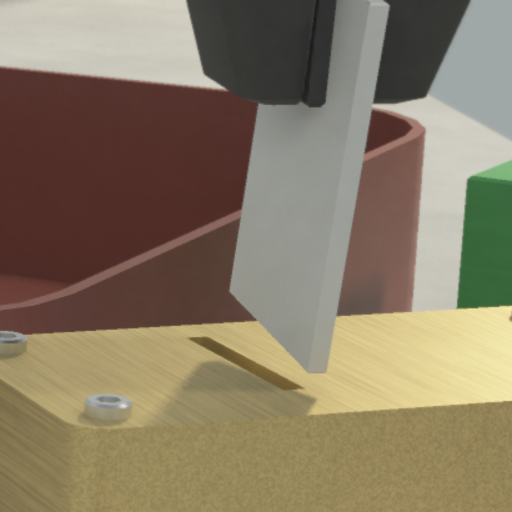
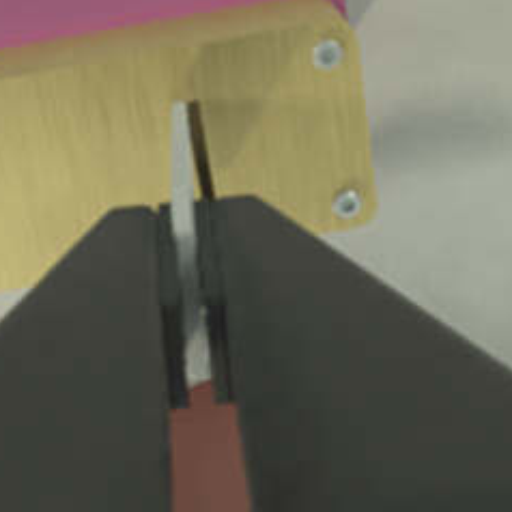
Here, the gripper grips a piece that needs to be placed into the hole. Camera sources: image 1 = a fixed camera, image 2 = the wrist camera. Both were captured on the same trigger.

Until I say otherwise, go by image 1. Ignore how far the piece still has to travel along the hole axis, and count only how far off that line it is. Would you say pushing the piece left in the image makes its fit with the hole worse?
No
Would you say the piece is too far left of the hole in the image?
No
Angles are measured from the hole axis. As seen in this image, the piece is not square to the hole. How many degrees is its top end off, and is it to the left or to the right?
5 degrees, to the right
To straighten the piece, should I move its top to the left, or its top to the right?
Top to the left
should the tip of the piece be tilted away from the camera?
no
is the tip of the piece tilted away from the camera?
yes
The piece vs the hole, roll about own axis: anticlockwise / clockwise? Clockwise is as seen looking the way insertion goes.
Clockwise
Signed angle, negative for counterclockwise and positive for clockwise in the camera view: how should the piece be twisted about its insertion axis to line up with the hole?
-5°
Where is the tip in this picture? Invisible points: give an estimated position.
[276, 332]
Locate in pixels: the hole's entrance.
[243, 362]
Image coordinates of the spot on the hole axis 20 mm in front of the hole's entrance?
[255, 182]
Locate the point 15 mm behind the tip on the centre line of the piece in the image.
[297, 202]
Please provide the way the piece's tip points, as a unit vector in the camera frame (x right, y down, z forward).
[-0.10, 0.92, 0.38]
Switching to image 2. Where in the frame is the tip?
[185, 170]
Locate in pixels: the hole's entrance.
[202, 164]
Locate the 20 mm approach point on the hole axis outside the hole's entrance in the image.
[213, 227]
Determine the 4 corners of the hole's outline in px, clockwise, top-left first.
[183, 102], [198, 99], [220, 224], [205, 226]
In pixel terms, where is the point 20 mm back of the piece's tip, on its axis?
[186, 217]
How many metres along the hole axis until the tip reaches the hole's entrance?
0.004 m
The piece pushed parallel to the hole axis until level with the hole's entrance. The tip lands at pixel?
[183, 160]
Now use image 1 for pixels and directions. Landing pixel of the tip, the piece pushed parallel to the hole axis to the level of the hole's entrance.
[274, 363]
